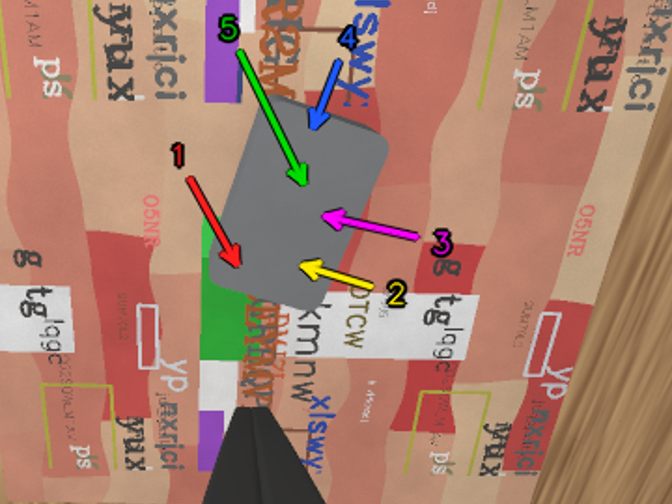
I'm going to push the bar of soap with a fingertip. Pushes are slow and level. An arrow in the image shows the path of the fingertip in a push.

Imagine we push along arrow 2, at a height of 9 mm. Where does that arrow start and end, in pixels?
From [371, 286] to [303, 265]

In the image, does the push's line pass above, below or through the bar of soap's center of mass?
Below it

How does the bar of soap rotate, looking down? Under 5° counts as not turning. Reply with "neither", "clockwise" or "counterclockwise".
clockwise
